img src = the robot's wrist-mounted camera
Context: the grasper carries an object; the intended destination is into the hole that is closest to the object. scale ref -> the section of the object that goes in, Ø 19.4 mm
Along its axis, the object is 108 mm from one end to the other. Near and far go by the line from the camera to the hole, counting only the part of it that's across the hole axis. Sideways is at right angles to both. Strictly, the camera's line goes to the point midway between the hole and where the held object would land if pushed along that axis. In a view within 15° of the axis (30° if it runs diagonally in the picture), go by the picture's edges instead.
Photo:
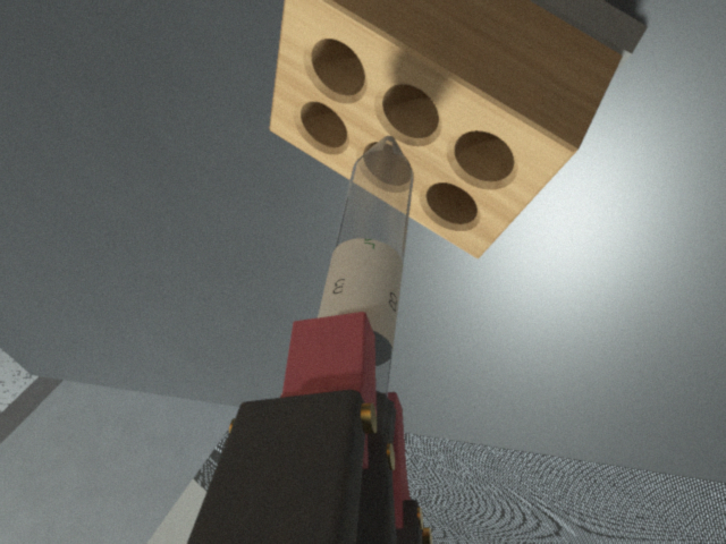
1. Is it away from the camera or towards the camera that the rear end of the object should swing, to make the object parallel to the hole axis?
Away

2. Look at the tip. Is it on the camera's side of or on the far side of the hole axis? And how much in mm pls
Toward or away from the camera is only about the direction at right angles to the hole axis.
Far side, 3.9 mm

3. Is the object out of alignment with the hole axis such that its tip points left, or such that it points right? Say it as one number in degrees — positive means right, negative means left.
-16

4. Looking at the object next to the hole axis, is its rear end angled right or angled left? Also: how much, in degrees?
Right, 16 degrees

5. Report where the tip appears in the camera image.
(388,141)

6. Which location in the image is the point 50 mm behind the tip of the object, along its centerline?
(369,253)

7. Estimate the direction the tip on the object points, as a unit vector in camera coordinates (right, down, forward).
[0.14, -0.77, 0.62]

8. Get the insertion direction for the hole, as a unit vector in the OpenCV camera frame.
[0.49, -0.73, 0.48]

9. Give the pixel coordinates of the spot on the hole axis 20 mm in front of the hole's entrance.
(379,152)

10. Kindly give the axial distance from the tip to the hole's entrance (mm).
10.6 mm

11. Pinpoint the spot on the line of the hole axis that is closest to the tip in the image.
(393,134)

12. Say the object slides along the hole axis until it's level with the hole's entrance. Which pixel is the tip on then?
(402,122)
